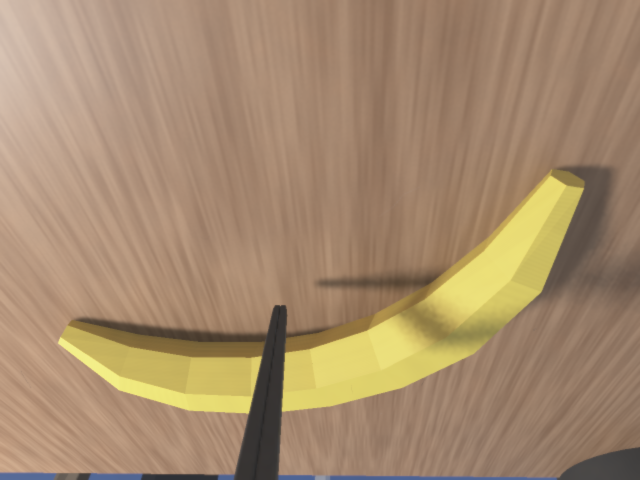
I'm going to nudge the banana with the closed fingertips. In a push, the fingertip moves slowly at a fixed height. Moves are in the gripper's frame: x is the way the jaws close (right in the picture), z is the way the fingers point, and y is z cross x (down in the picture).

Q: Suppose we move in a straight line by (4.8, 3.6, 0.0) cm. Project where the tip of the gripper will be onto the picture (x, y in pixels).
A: (405, 370)

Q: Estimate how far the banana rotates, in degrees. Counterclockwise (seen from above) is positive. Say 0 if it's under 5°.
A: -17

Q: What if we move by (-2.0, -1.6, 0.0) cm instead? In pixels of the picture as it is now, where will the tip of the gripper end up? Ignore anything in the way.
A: (215, 273)
